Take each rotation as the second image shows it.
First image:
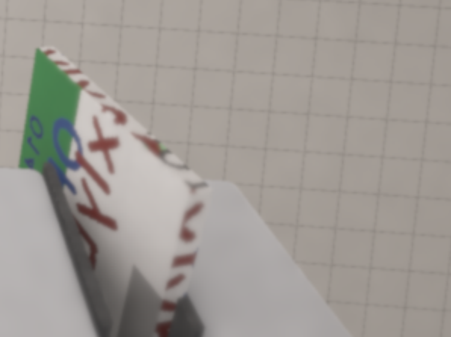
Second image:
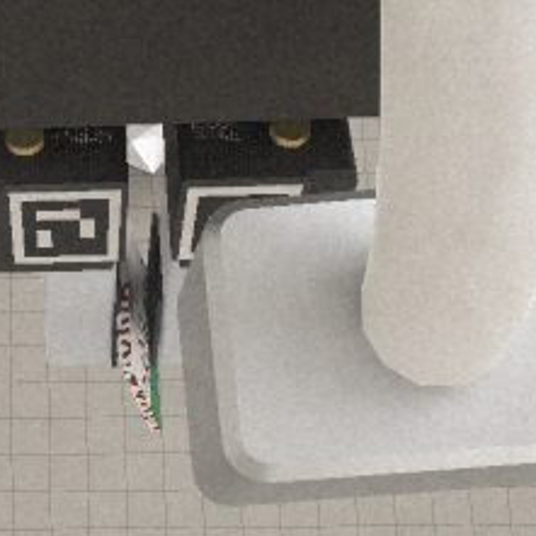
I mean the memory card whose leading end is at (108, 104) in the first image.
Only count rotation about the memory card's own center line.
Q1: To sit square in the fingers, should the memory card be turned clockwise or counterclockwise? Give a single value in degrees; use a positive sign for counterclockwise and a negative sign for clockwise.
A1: -16
